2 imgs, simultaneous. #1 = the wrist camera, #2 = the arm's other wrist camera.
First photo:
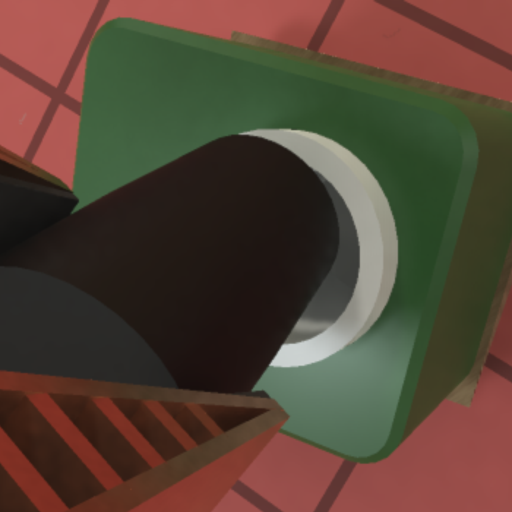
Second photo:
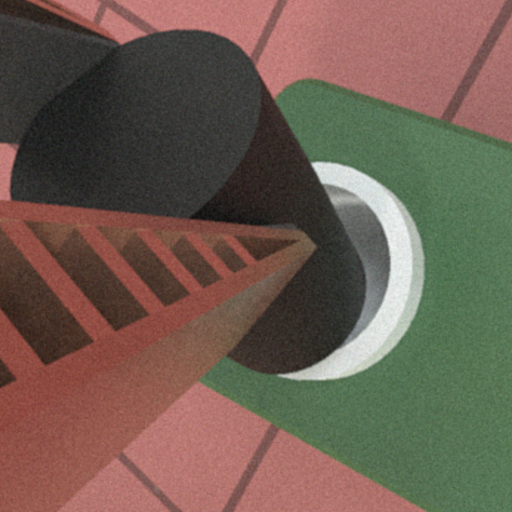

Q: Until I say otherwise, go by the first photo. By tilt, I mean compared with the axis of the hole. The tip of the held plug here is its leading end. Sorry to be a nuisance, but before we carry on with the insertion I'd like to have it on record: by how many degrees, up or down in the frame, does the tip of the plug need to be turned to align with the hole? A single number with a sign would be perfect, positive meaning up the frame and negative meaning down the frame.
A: -19°

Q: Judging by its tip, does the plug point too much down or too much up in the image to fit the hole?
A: up

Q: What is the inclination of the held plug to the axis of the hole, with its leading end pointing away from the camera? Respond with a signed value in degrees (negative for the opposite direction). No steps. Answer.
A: -4

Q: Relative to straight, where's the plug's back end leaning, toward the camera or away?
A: It's leaning away from the camera.

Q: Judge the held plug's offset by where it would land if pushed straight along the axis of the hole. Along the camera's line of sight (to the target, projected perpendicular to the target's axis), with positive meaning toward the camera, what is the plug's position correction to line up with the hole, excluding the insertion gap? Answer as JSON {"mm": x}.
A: {"mm": -1.3}

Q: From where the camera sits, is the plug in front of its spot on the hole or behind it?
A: in front

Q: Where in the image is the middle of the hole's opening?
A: [272, 252]

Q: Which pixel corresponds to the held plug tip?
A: [258, 220]

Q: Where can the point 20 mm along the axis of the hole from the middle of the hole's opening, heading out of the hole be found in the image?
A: [199, 270]

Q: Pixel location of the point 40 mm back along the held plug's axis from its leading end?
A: [92, 372]

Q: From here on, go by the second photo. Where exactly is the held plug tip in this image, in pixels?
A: [290, 296]

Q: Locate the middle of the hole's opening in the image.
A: [308, 267]

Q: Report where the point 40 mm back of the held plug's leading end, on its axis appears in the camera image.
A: [157, 157]

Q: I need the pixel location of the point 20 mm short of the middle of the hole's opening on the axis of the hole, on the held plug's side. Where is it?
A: [246, 250]

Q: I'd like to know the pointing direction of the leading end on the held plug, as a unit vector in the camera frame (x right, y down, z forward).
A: [0.26, 0.52, 0.81]

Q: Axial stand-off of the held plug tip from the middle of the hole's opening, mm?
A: 4.3 mm

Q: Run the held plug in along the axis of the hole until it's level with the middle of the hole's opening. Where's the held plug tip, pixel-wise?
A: [302, 298]

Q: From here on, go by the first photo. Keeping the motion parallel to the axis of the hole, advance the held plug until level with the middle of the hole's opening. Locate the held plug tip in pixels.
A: [272, 217]
